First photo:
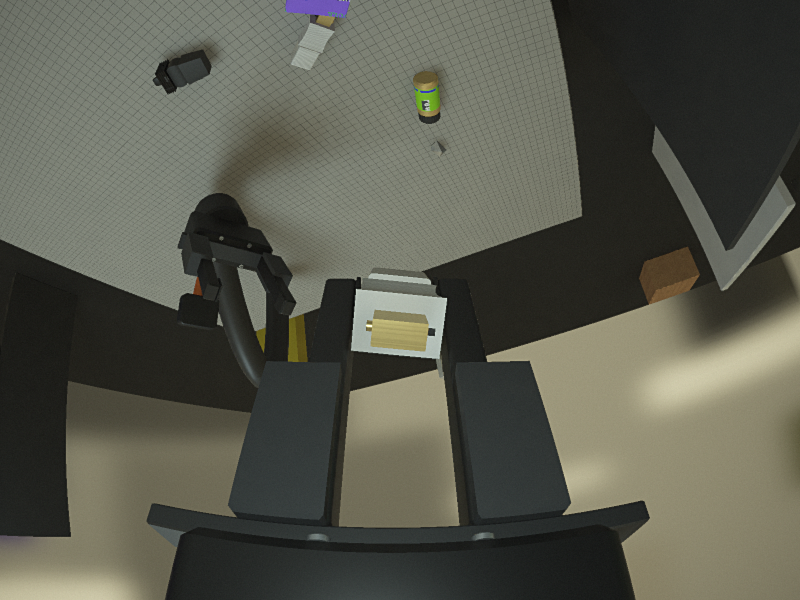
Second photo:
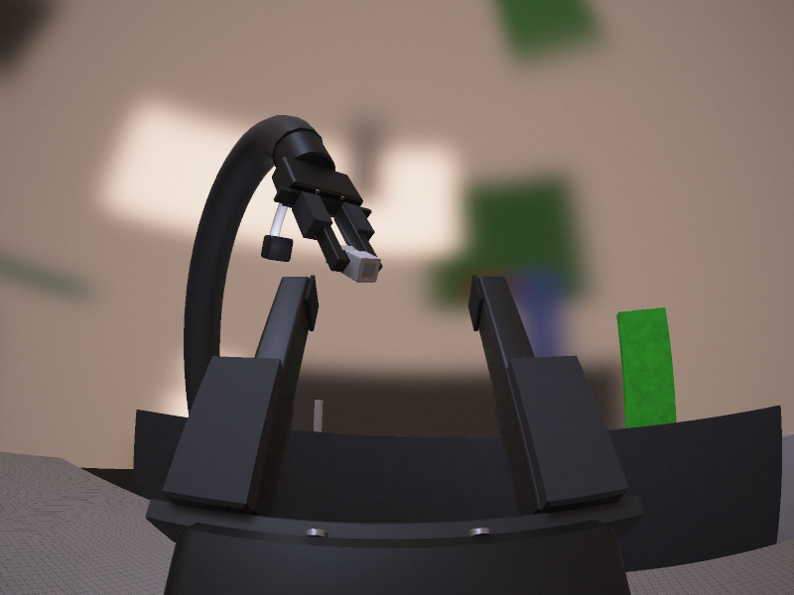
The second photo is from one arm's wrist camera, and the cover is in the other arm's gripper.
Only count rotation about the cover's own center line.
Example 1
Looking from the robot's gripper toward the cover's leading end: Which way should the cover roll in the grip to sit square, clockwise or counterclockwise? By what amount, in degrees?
counterclockwise, 6°
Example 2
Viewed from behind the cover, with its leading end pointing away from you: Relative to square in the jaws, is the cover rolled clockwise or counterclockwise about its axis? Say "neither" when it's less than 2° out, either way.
clockwise
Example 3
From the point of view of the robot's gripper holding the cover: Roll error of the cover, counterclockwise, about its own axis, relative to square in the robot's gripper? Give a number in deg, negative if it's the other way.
-6
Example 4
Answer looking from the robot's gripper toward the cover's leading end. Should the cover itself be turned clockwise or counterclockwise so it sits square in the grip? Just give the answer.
counterclockwise
